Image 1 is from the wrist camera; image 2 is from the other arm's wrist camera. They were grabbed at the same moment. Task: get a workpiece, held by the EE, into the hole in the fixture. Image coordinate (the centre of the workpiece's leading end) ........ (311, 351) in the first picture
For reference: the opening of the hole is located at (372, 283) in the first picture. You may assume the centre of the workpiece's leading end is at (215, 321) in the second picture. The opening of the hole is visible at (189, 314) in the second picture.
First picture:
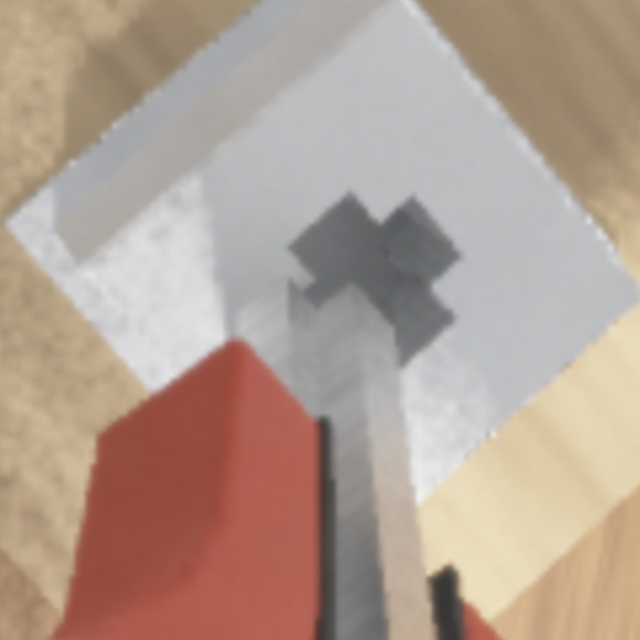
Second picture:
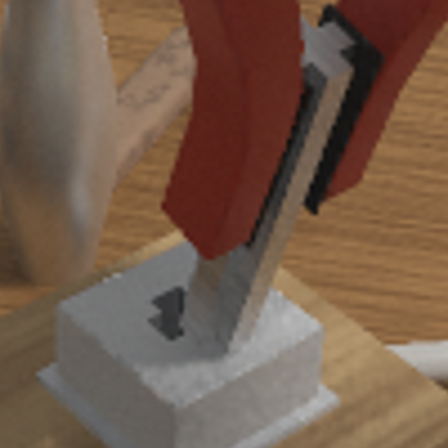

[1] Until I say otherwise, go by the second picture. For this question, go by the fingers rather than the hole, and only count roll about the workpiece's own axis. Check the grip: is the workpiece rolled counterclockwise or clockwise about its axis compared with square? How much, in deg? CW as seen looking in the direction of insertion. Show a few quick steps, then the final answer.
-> Across its tip, its midline runs from (193, 296) to (238, 347)
Square in the fingers, that would run from (193, 296) to (238, 347)
So it's rolled about 0°
=> 0 degrees
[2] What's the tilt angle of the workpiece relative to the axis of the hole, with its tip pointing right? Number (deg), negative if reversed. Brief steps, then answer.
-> Tip at (215, 321)
30 mm back along its center line: (273, 159)
If it were straight, that would be at (226, 118)
The difference has a component of 48.2 px right
At about 9.12 px/mm, that's 48.2 / 9.12 = 5.3 mm
Its tail end leans asin(5.3 / 30) = 10° that way, so its tip points left
=> -10
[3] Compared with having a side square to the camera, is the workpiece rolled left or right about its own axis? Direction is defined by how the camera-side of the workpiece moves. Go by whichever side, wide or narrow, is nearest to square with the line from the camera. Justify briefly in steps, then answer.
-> Across its tip, its midline runs from (193, 296) to (238, 347)
Square to the camera, that would run from (181, 309) to (250, 333)
So it's rolled about 36° left
=> left
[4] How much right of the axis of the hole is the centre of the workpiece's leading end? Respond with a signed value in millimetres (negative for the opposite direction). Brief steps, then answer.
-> Tip at (215, 321), hole at (189, 314)
Gap along the axis ≈ 2.6 mm
Pushed straight in, it lands at (215, 337)
Its miss has a component of 26.4 px right
Scale that way ≈ 8.11 px/mm
Offset = 26.4 / 8.11 = 3.3 mm
=> 3.3
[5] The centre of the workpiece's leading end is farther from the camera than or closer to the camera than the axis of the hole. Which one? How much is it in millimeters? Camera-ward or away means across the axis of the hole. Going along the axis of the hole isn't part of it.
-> closer, 4.1 mm
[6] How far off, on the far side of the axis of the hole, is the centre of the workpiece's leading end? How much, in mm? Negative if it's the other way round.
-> -4.1
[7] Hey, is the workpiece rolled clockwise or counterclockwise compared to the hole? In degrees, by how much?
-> 0 degrees
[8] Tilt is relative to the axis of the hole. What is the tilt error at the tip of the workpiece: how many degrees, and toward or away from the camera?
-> 11° away from the camera
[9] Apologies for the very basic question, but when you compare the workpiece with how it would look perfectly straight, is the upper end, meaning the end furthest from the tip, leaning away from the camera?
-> No
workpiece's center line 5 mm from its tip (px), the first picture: (313, 388)
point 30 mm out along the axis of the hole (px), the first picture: (537, 420)
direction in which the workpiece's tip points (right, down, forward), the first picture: [-0.03, -0.25, 0.97]
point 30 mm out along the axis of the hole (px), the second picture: (197, 115)
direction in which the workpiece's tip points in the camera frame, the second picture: [-0.18, 0.67, 0.72]
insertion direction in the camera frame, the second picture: [-0.01, 0.82, 0.57]
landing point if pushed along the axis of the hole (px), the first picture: (300, 340)
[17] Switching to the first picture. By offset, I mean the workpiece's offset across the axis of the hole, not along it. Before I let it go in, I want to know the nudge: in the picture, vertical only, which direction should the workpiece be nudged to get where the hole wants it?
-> Up
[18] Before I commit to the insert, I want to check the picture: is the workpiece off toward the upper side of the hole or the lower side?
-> It's off toward the lower side in the picture.
